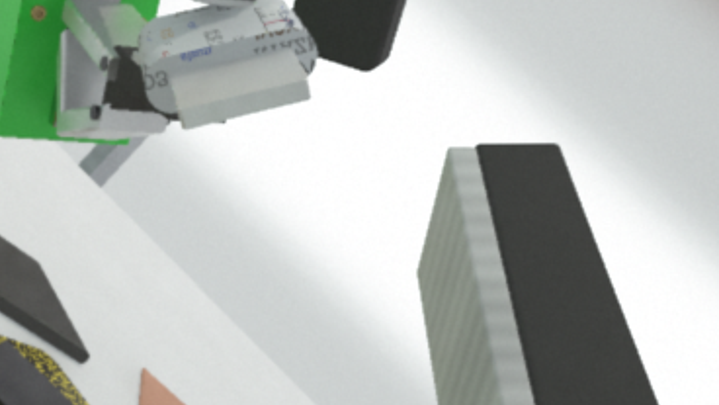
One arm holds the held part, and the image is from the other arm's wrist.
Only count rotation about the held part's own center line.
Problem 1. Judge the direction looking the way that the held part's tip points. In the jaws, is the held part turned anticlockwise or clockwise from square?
Clockwise
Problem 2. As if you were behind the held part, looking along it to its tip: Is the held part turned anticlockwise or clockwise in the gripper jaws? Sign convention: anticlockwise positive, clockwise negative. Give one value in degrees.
-25
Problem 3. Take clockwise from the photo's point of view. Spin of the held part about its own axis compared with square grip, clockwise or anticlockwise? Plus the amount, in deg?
Anticlockwise, 25°
